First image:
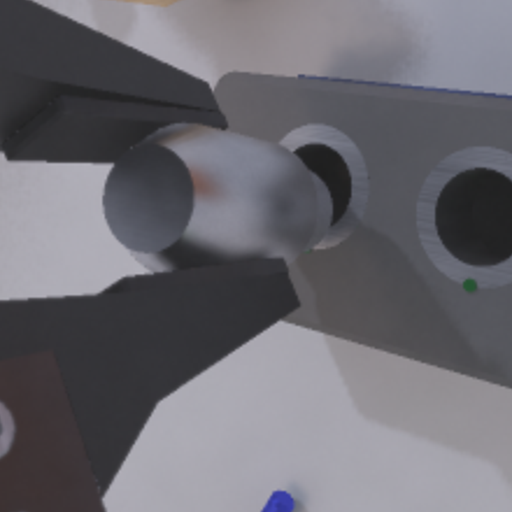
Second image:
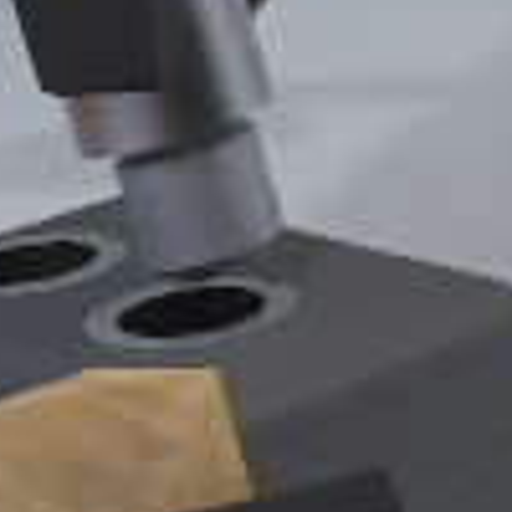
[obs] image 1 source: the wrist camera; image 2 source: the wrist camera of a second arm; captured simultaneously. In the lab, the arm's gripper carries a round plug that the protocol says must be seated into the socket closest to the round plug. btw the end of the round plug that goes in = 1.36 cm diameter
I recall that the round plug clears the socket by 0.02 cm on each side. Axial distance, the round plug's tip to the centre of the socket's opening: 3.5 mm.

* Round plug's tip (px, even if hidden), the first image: (297, 210)
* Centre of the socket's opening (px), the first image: (314, 186)
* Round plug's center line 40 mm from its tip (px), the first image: (151, 198)
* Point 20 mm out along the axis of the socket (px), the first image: (236, 187)
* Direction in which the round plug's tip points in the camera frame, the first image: [0.40, 0.08, 0.91]
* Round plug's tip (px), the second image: (221, 265)
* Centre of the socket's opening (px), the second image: (191, 311)
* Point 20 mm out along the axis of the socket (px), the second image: (161, 104)
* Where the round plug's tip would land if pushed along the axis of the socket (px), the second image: (226, 300)
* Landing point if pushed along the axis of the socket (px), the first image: (309, 210)

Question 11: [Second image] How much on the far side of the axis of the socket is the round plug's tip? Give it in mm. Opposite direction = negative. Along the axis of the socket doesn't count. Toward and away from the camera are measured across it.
2

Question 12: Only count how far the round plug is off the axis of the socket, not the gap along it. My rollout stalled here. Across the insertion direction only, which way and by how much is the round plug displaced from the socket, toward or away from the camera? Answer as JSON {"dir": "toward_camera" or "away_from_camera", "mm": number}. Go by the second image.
{"dir": "away_from_camera", "mm": 2}

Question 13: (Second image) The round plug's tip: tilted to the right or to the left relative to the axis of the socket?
Right

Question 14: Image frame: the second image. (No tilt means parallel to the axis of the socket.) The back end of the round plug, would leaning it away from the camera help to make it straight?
No

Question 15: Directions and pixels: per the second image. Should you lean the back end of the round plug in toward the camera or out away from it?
toward
